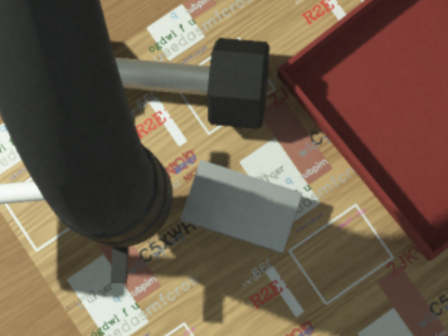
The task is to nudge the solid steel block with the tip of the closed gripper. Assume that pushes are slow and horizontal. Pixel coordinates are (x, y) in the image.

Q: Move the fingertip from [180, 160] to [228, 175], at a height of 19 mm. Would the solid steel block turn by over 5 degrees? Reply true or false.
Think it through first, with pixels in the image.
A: In the image, it goes mostly right.
The center of mass is at [242, 207].
The push's line passes above the center of mass.
Pushing right, above the center of mass, turns it clockwise.
Answer: true
